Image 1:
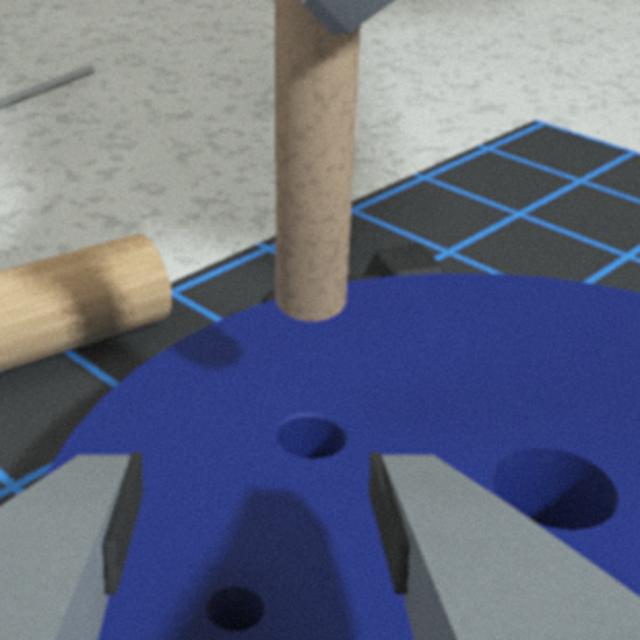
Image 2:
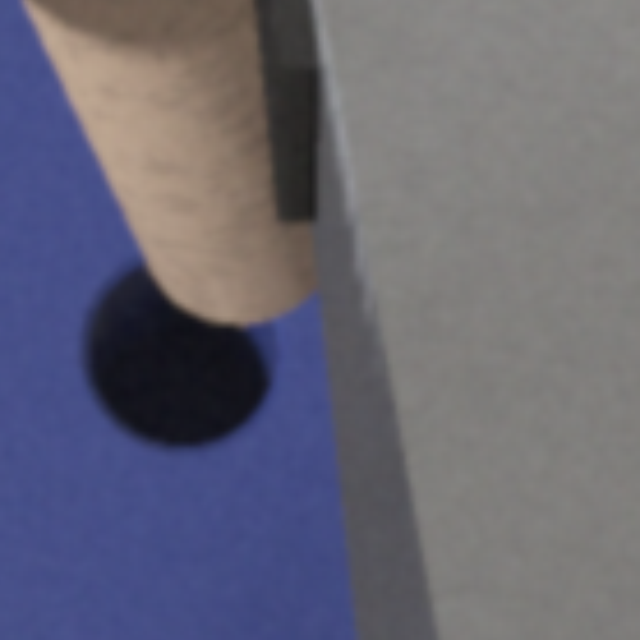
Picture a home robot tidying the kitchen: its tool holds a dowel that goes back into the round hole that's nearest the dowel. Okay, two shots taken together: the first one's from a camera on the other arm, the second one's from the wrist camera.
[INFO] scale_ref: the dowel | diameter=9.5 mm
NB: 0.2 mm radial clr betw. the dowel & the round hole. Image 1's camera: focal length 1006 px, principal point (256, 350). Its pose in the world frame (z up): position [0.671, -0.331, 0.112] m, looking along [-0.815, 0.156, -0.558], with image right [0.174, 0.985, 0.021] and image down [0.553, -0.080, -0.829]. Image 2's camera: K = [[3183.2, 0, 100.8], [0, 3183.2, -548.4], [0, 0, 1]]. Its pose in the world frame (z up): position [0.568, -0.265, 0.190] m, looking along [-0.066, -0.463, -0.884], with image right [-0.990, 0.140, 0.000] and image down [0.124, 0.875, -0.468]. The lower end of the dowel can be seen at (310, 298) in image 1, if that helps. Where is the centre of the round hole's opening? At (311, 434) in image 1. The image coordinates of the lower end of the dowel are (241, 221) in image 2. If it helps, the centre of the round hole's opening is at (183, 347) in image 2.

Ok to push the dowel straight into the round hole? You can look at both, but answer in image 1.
No. Tilt the dowel's top 9° further from the camera, pivoting on its leading end. Move the dowel 1.3 mm to the right and 2.1 mm nearer to the camera. Then push it straight in.
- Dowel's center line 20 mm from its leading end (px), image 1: (313, 171)
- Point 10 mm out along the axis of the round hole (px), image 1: (315, 379)
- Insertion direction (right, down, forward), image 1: [-0.02, 0.83, 0.56]
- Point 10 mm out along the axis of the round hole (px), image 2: (188, 303)
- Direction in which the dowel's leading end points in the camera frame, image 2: [0.15, 0.50, 0.85]
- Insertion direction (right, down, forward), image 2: [0.00, 0.47, 0.88]
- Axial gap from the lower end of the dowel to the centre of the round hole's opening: 21.9 mm
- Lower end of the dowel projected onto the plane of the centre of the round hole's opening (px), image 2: (225, 327)
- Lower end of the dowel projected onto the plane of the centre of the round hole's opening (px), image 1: (303, 425)
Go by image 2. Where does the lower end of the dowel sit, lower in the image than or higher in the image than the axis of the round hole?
Higher
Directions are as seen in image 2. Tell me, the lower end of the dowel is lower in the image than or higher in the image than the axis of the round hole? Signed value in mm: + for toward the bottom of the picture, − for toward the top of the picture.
-1.0
